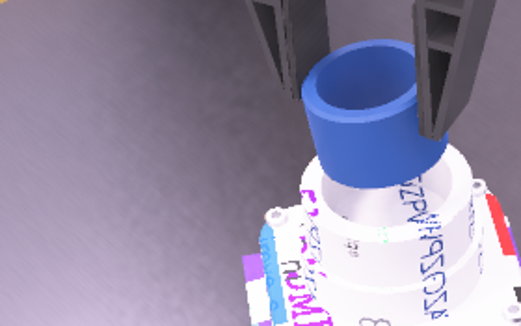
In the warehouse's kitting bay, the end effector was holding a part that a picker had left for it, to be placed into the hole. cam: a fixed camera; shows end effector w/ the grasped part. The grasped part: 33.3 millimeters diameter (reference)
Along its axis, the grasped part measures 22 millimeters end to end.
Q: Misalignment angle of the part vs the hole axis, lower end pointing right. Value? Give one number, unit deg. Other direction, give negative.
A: 7
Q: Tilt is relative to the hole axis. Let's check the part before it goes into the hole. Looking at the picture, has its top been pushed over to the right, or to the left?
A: Left
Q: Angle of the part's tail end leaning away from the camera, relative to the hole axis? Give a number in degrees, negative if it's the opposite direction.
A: 2
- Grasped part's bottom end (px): (383, 145)
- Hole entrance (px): (386, 182)
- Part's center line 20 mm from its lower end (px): (368, 82)
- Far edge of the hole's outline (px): (383, 140)
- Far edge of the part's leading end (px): (380, 106)
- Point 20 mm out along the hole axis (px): (382, 121)
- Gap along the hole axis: 12 mm
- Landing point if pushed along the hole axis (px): (386, 182)
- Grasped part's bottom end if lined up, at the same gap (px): (384, 145)
